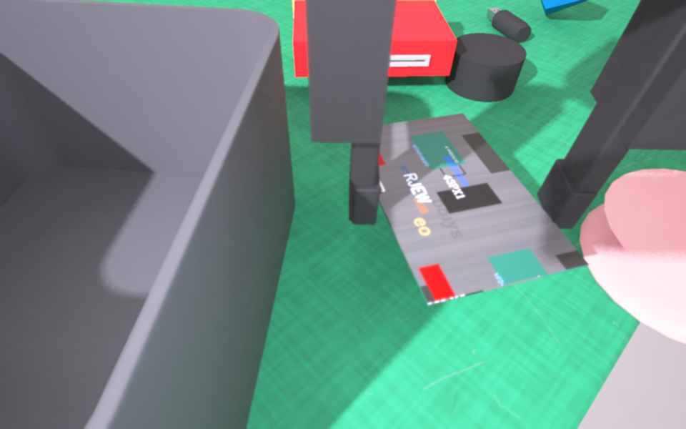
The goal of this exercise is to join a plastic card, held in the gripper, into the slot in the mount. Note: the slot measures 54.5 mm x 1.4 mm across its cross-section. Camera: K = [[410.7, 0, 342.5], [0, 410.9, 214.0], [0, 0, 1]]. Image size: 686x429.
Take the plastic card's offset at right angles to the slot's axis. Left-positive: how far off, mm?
-5.7 mm

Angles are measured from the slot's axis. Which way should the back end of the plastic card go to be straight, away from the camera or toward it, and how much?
Toward the camera, 3.8 degrees.

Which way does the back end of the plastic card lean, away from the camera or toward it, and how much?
Away from the camera, 3.8 degrees.

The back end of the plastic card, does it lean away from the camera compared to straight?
Yes

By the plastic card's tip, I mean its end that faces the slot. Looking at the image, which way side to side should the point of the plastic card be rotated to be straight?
Right

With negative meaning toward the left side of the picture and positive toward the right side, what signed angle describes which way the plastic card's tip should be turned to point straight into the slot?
+11.1°

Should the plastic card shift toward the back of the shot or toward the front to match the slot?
Toward the back

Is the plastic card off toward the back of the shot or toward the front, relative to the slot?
Toward the front
